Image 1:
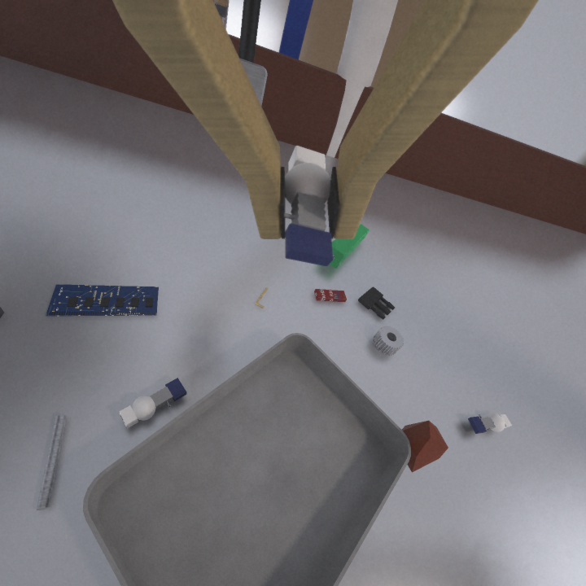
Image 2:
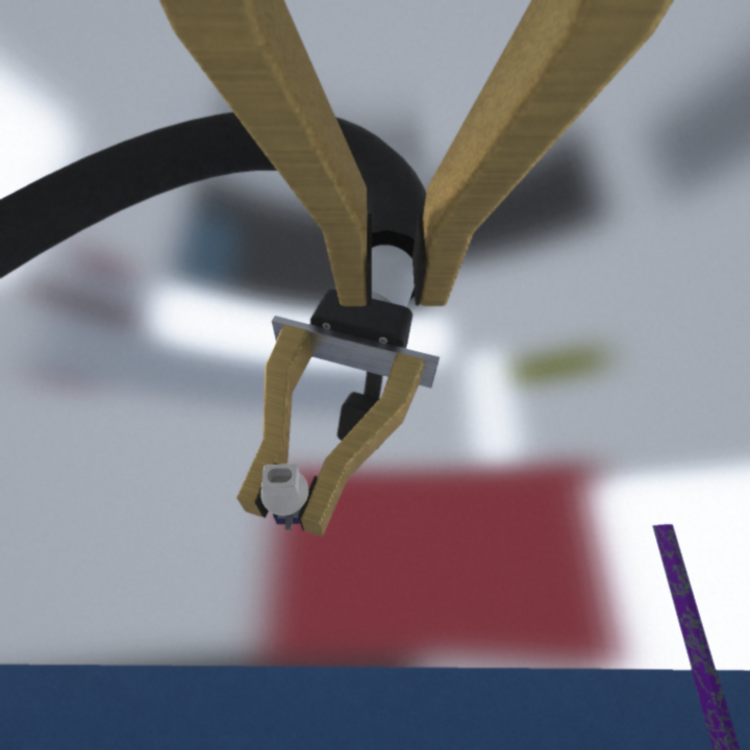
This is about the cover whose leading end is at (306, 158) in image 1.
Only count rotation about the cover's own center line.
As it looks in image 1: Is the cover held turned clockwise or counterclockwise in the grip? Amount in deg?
Clockwise, 20 degrees

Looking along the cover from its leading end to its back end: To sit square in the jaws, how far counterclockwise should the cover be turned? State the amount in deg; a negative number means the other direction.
-20
